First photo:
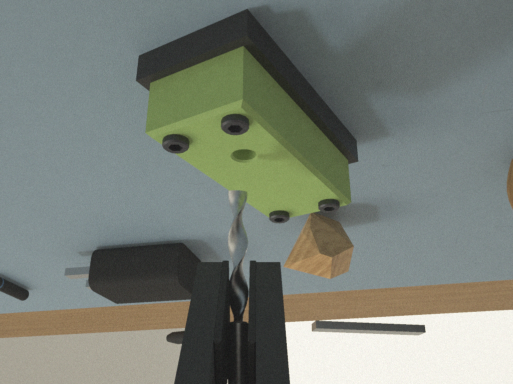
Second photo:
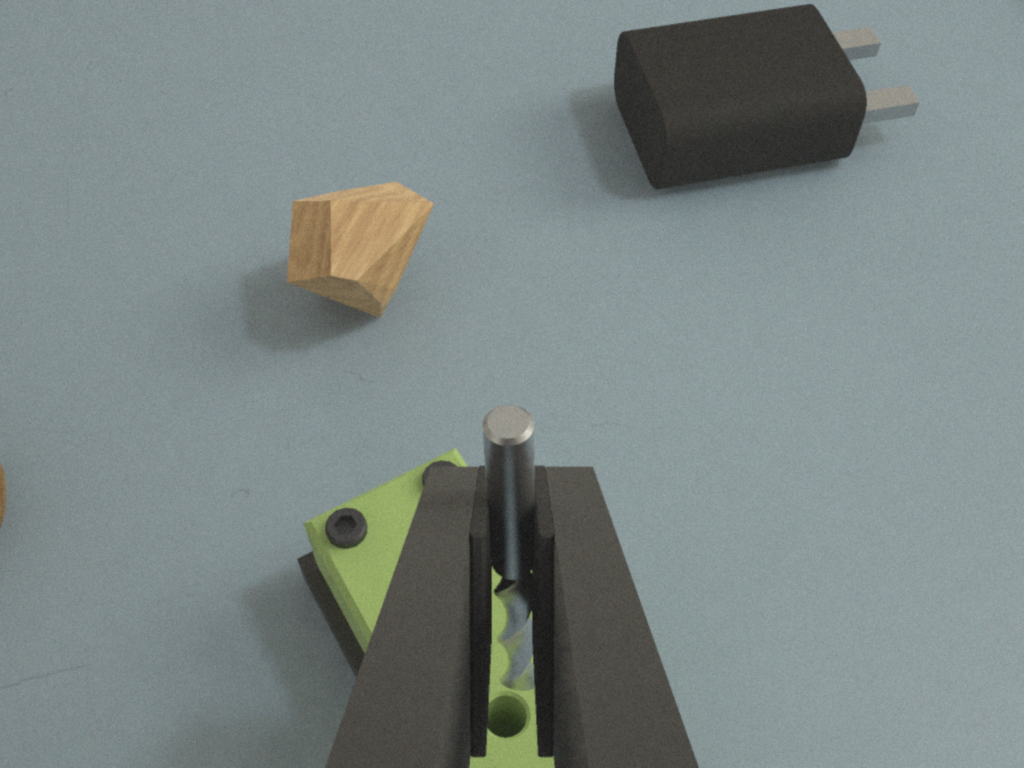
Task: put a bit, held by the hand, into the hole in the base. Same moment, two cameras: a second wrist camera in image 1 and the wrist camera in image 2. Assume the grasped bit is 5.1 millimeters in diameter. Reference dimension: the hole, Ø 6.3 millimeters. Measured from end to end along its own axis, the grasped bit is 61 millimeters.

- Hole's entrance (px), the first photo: (244, 156)
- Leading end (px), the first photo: (237, 191)
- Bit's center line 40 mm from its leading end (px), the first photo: (238, 350)
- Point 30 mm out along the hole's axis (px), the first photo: (243, 264)
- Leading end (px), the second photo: (517, 682)
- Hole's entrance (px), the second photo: (505, 715)
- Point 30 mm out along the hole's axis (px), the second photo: (504, 637)
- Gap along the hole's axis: 9.8 mm
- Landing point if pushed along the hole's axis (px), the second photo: (516, 705)
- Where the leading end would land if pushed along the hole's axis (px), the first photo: (238, 158)
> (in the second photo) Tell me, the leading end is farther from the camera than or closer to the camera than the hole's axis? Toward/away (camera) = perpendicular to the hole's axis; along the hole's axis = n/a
Farther
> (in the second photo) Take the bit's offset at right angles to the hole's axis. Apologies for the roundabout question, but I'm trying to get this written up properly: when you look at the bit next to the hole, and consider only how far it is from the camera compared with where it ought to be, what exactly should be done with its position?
Move it closer to the camera
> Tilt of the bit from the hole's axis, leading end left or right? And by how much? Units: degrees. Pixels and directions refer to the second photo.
Right, 1°
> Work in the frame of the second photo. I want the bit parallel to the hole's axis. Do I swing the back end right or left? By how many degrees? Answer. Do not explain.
Right, 1°
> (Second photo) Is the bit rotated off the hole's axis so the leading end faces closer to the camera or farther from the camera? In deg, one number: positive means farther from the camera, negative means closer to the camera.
-4
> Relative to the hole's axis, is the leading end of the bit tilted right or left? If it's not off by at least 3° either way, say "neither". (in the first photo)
neither
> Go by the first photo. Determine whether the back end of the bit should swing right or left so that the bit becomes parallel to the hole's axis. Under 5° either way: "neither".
neither
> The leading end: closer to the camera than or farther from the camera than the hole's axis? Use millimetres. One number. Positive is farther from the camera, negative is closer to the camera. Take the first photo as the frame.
1.5
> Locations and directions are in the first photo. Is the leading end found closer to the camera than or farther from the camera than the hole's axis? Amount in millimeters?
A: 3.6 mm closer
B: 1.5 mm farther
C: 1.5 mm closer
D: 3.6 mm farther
B
